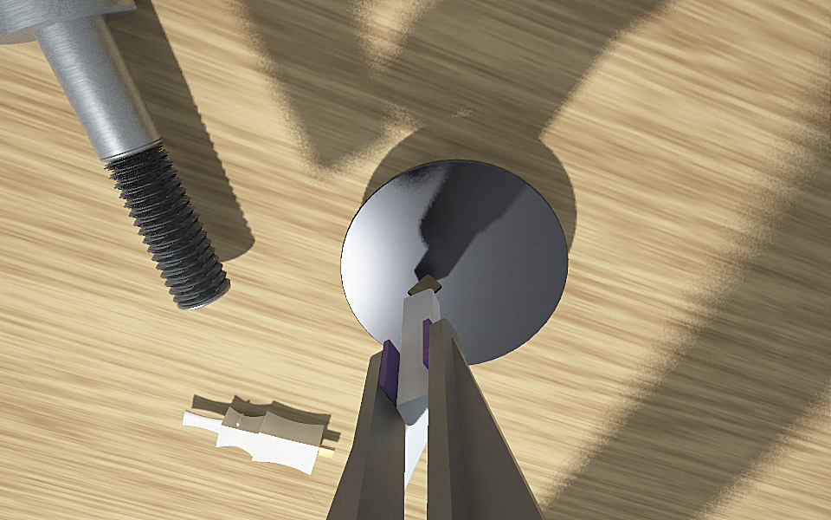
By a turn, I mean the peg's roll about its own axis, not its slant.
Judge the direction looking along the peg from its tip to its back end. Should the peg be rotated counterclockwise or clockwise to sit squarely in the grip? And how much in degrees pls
Clockwise, 8°

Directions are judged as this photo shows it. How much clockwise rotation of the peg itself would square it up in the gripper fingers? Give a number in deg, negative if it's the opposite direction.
-8
